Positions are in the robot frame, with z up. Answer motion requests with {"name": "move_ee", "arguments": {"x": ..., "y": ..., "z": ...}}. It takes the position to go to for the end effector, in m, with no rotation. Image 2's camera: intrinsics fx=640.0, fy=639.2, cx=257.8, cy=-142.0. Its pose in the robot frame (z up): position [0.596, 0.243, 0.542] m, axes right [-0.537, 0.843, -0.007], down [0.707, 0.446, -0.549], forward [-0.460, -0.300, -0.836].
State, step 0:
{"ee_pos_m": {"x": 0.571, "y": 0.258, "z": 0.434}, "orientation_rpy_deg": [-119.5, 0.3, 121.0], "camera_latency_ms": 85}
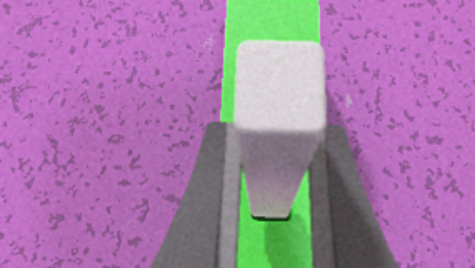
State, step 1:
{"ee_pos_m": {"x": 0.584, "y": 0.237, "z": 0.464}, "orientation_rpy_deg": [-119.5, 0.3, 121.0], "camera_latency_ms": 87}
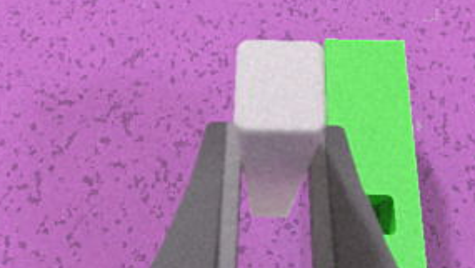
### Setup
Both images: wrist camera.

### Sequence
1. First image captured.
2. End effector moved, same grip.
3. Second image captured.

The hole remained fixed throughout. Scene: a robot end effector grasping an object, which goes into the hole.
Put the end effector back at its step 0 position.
{"name": "move_ee", "arguments": {"x": 0.571, "y": 0.258, "z": 0.434}}
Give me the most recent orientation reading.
[-119.5, 0.3, 121.0]
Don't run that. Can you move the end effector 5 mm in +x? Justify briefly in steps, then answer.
Now at {"x": 0.584, "y": 0.237, "z": 0.464}
Move by {"x": 0.005, "y": 0.000, "z": 0.000}
x: 0.584 + 0.005 = 0.589
y: 0.237 + 0.000 = 0.237
z: 0.464 + 0.000 = 0.464
Final answer: {"name": "move_ee", "arguments": {"x": 0.589, "y": 0.237, "z": 0.464}}
